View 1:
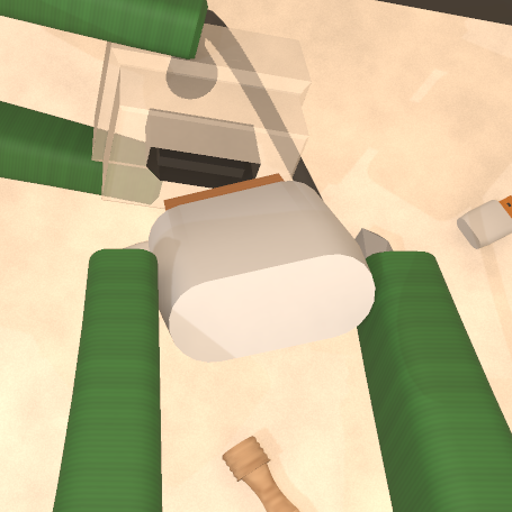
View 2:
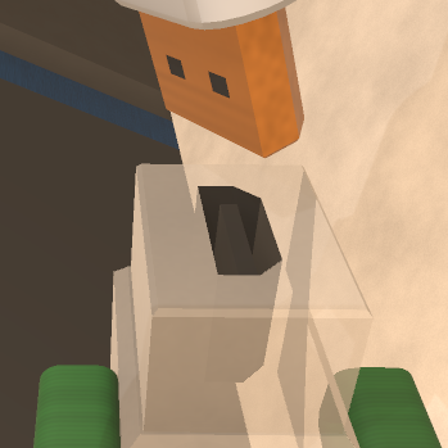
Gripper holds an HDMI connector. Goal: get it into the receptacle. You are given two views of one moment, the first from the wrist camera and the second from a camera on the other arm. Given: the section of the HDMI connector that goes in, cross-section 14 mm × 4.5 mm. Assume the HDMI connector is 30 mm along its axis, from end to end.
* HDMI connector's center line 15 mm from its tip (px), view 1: [243, 248]

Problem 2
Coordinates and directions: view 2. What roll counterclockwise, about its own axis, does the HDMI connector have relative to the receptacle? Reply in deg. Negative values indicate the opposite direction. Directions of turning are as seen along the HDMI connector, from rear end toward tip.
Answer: 23
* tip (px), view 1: [223, 203]
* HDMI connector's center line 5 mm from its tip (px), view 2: [222, 49]
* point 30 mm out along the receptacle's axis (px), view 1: [219, 345]
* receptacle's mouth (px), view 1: [201, 171]
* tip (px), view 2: [238, 119]
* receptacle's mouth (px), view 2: [239, 227]
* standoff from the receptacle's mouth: 7 mm

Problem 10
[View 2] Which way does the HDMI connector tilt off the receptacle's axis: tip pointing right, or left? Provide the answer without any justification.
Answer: right

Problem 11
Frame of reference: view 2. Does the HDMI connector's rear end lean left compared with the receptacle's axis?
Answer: yes
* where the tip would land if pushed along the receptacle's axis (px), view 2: [226, 214]

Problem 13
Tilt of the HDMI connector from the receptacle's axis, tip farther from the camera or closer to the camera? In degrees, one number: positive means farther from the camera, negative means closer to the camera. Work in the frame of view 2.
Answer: 5
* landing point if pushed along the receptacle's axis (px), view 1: [219, 169]

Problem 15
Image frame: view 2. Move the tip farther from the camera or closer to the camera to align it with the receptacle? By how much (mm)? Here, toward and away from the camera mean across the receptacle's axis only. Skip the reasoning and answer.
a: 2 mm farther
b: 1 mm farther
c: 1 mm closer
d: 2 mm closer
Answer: d

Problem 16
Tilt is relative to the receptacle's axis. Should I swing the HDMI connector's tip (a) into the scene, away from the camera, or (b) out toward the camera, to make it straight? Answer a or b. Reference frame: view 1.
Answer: b
